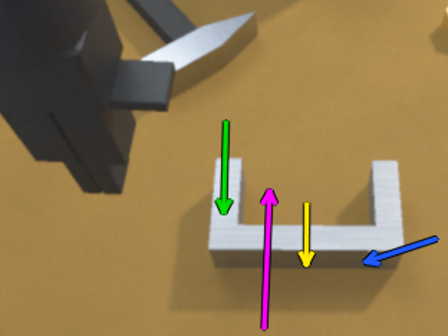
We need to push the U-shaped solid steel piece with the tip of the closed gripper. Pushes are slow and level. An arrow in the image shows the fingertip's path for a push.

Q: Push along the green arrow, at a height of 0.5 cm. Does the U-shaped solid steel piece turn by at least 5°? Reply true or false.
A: true
